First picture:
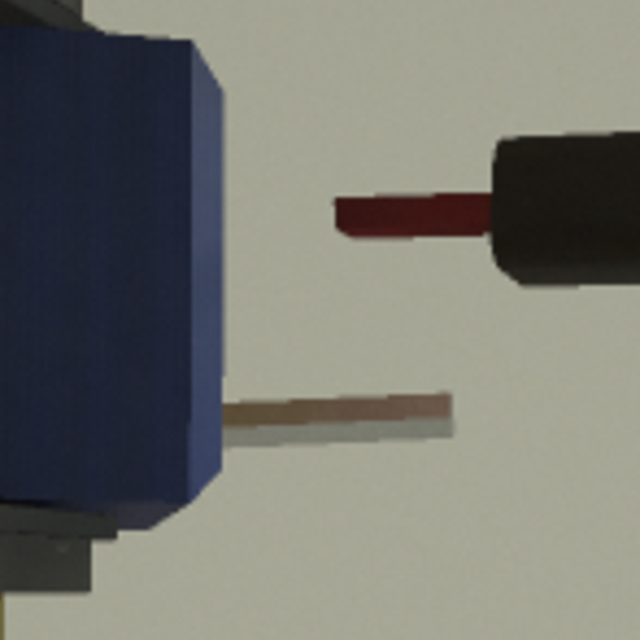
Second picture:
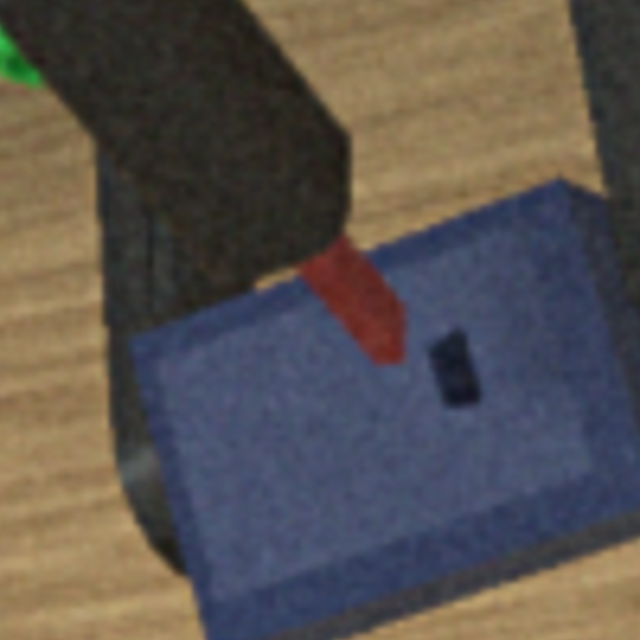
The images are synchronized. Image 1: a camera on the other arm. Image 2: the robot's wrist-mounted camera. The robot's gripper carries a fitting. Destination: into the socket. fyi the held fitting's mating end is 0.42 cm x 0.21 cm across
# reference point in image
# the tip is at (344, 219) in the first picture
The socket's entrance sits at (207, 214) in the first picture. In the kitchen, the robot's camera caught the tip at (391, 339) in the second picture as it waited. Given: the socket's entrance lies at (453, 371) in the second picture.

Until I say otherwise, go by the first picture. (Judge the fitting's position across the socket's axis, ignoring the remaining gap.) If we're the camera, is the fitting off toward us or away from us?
toward us

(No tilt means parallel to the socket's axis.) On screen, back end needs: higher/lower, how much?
Lower, 5°

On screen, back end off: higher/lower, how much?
Higher, 5°

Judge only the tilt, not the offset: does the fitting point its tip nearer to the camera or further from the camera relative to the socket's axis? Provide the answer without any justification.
further
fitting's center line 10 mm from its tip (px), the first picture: (483, 214)
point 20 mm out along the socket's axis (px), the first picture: (490, 233)
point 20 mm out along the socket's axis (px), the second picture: (322, 341)
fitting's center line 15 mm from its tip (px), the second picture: (254, 172)
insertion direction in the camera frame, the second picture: [0.34, 0.23, 0.91]
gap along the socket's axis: 9.2 mm
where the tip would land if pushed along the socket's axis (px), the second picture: (449, 353)
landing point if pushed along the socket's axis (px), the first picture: (209, 210)
